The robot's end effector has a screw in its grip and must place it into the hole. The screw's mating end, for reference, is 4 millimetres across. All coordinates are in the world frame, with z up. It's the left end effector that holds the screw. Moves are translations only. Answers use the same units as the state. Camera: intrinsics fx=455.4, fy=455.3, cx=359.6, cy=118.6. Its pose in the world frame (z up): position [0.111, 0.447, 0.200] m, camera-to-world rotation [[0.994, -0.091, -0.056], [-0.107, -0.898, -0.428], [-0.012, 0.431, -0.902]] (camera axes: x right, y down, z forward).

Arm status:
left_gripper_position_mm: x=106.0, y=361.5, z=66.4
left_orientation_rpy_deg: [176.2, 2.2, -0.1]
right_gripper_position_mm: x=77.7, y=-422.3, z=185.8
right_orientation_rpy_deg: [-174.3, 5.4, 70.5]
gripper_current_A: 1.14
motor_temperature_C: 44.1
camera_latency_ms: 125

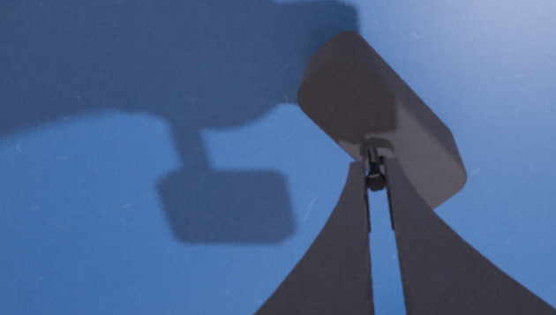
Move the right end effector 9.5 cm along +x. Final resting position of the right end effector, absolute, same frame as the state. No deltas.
x=172.7, y=-422.3, z=185.8
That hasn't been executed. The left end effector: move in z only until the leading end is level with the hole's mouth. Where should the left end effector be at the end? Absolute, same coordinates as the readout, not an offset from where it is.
x=106.0, y=361.5, z=61.3
